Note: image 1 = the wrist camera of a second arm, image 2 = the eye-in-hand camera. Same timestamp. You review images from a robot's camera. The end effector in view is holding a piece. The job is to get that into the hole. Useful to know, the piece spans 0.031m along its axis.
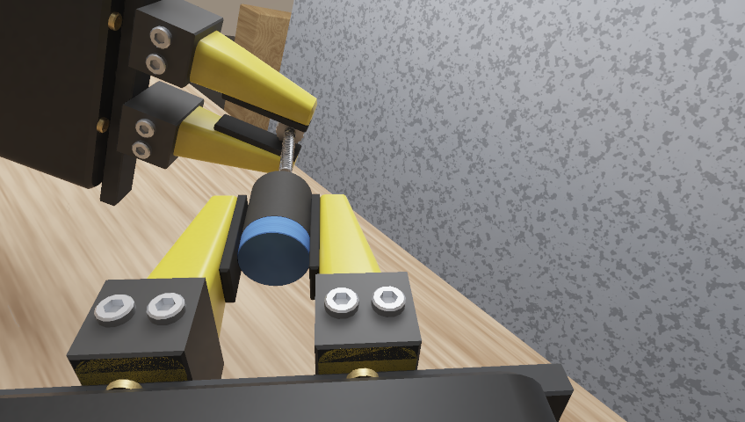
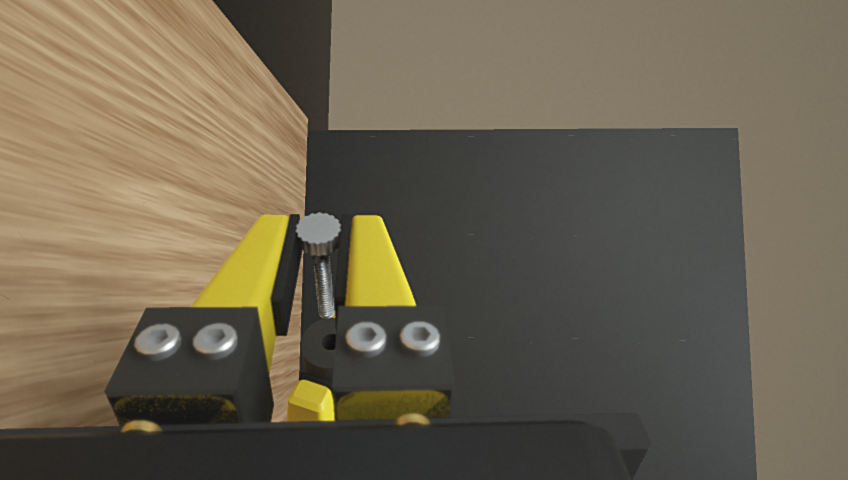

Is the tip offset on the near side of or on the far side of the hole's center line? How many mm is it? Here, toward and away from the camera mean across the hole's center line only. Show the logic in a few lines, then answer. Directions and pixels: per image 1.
Image 1: tip at (285, 173), hole at (281, 196)
Image 2: tip at (326, 312), hole at (331, 341)
Let g be the gap along the axis, d the offset away from image 1's camera, and s the offset to the right in image 1
s ≈ 0.1 mm
In image 1 it looks 6.8 mm out along the axis: 0.56 g - 0.83 d = 6.8
In image 2 it looks 7.4 mm out along the axis: 0.56 g + 0.27 d + 0.79 s = 7.4
Solving: g = 12.8 mm, d = 0.5 mm
So: far side, 0.5 mm

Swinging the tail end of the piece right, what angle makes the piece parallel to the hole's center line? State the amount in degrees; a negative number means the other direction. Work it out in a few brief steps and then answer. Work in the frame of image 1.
Tip at (285, 173)
30 mm back along its center line: (290, 128)
If it were straight, that would be at (290, 128)
The difference has a component of 0.2 px left
At about 2.96 px/mm, that's 0.2 / 2.96 = 0.1 mm
Its tail end leans asin(0.1 / 30) = 0° that way
So: 0

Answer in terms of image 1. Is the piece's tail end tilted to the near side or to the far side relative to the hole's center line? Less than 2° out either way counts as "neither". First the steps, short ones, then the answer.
Tip at (285, 173)
30 mm back along its center line: (290, 128)
If it were straight, that would be at (290, 128)
The difference has a component of 0.3 px to the near side
At about 2.63 px/mm, that's 0.3 / 2.63 = 0.1 mm
Its tail end leans asin(0.1 / 30) = 0° that way
So: neither

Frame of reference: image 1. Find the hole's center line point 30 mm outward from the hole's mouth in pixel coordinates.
(288, 144)

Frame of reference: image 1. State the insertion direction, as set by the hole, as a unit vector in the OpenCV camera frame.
[0.08, 0.58, -0.81]

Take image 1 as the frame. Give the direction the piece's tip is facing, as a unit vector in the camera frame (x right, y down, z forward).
[0.09, 0.58, -0.81]

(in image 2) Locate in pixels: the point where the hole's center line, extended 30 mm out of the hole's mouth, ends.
(324, 269)

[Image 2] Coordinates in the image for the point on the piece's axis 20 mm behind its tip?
(321, 260)

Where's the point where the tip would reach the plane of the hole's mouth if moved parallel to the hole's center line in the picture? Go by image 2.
(329, 341)

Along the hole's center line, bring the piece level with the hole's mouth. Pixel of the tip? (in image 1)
(282, 198)
